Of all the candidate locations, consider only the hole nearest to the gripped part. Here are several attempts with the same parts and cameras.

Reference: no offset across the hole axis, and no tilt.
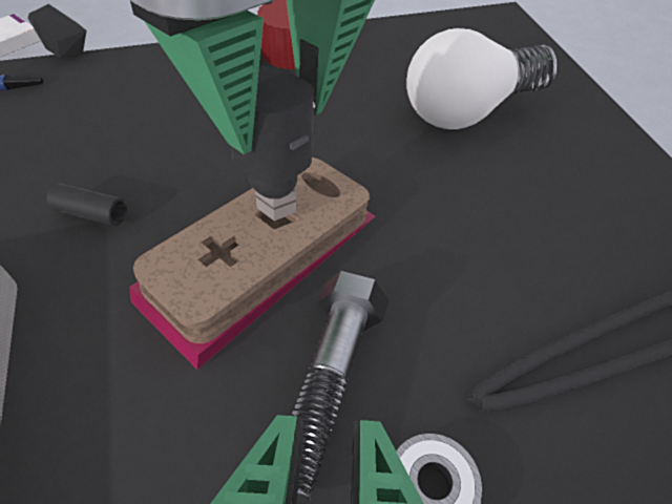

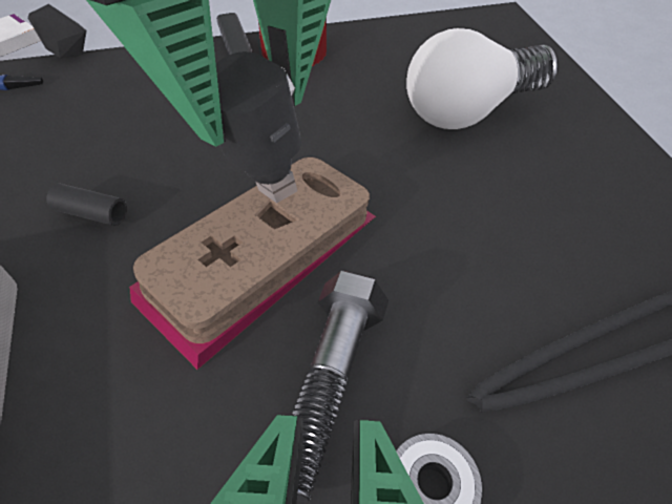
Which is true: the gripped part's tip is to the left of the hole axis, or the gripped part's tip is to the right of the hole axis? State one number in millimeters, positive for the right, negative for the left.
1.3
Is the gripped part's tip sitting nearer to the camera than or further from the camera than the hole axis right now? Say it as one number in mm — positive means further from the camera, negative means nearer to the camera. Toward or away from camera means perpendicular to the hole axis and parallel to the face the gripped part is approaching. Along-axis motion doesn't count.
4.9
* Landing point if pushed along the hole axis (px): (276, 208)
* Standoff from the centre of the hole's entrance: 11.4 mm

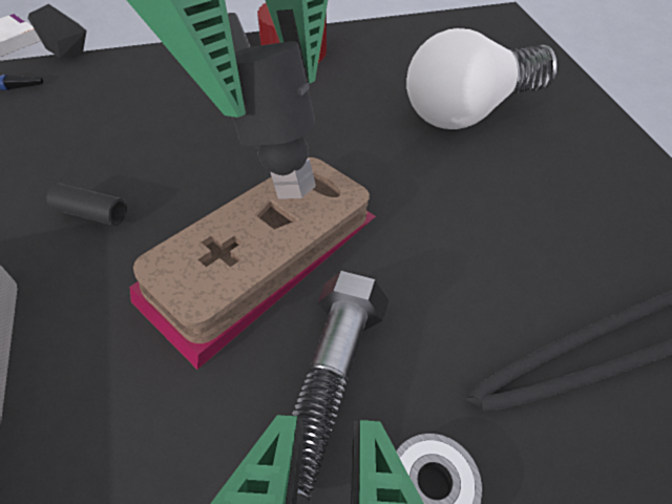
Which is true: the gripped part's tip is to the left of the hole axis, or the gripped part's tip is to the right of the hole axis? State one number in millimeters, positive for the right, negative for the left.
9.4
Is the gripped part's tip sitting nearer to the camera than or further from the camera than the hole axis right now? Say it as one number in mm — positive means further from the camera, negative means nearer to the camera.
1.8
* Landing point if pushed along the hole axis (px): (294, 212)
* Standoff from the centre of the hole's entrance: 12.4 mm

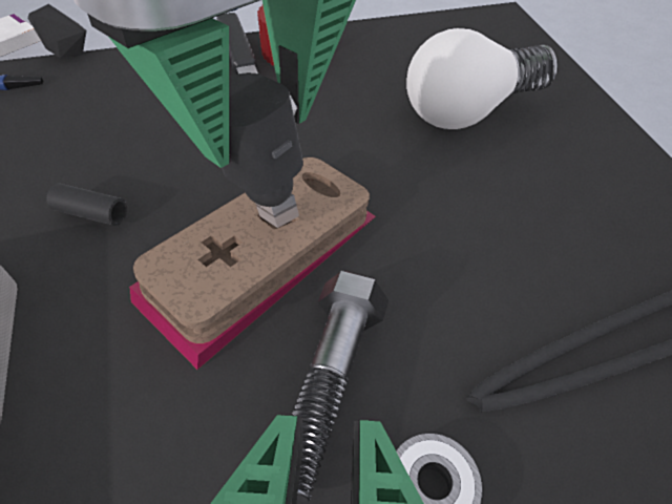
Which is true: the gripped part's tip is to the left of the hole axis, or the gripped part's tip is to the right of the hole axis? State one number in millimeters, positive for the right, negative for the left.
1.4
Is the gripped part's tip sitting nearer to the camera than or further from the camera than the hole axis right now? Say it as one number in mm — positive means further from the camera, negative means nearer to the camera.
-6.1
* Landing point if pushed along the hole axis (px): (277, 224)
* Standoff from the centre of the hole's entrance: 6.0 mm

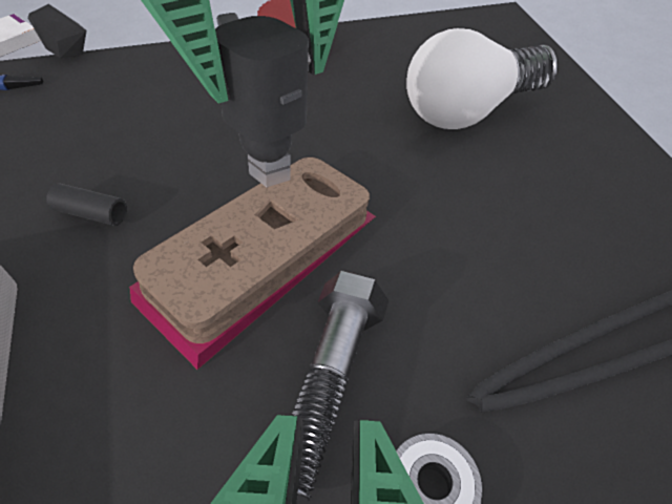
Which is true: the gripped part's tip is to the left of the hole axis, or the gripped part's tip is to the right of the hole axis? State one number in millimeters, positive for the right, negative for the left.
-2.2
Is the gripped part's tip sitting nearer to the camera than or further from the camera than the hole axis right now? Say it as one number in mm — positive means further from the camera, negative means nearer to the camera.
1.3
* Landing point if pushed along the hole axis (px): (269, 213)
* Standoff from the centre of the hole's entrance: 23.0 mm

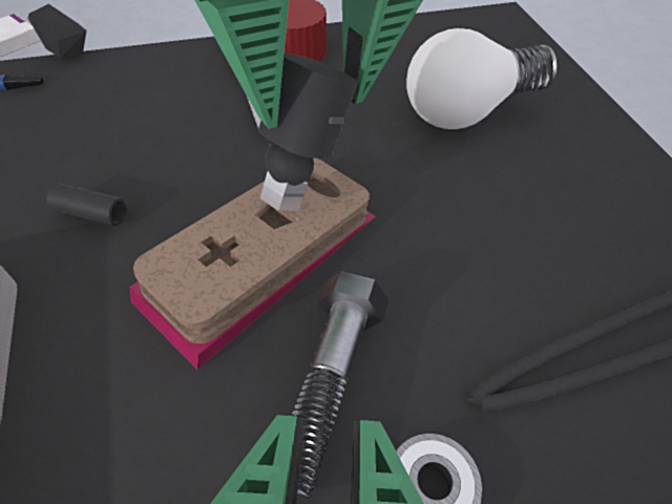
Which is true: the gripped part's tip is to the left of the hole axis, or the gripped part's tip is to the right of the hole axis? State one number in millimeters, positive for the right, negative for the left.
1.4
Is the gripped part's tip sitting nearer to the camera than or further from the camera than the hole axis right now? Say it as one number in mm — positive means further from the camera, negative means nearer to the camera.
-1.8
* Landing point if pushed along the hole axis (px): (277, 217)
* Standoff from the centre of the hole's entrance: 9.4 mm

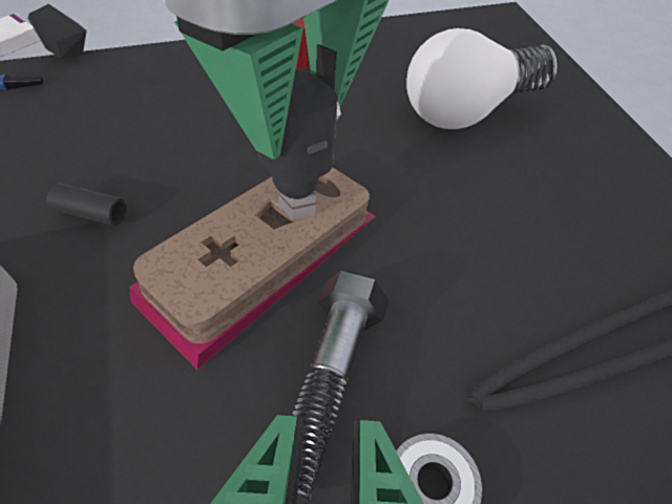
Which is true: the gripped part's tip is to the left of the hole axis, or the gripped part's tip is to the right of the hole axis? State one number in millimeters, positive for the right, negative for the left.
9.9
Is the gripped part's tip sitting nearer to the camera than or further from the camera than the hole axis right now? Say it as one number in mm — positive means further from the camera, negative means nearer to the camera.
4.0
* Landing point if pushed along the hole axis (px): (295, 209)
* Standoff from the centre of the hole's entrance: 0.2 mm

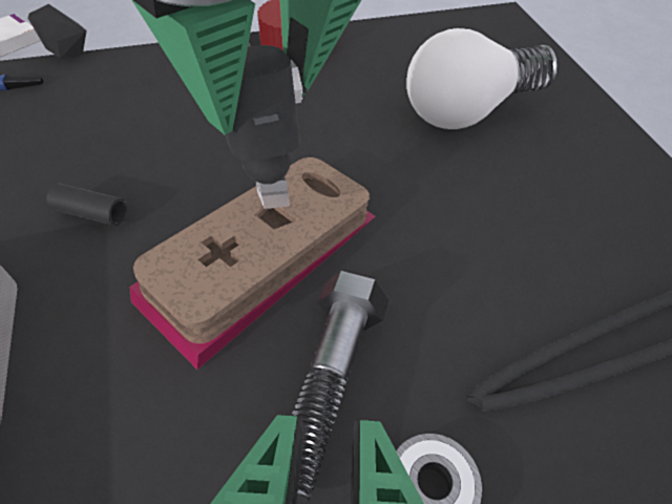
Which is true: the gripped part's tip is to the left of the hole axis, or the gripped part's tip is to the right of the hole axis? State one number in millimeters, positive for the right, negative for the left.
-0.3
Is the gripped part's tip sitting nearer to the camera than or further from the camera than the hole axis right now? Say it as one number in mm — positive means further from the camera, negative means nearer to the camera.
-2.3
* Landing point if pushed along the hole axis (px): (273, 218)
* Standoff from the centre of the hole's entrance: 12.5 mm
